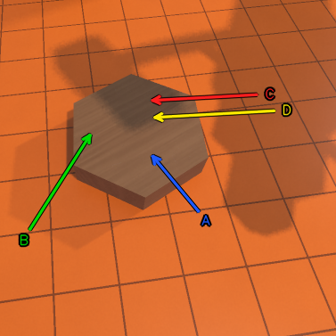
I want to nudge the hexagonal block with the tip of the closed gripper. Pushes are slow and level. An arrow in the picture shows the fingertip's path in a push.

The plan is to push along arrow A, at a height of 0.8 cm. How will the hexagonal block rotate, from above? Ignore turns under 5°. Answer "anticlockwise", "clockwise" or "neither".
neither
